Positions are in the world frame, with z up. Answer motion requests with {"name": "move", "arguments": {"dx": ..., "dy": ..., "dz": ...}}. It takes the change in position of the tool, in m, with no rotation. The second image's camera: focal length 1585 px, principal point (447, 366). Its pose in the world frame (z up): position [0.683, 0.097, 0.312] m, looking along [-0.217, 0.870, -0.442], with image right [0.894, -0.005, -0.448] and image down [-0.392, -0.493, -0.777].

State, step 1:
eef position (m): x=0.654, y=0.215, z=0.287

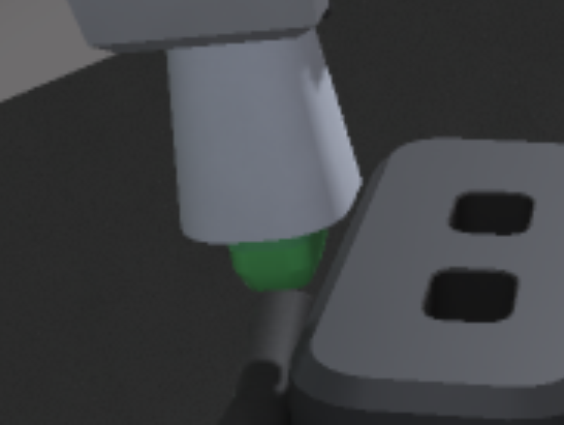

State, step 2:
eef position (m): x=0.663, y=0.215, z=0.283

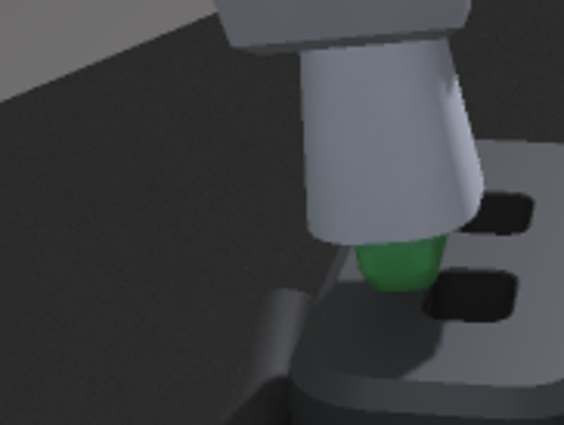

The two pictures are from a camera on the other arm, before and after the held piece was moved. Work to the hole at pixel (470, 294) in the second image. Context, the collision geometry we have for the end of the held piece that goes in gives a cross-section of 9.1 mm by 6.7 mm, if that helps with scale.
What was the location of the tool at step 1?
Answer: x=0.654, y=0.215, z=0.287
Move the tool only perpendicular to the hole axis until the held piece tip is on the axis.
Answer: {"name": "move", "arguments": {"dx": 0.005, "dy": -0.001, "dz": -0.002}}
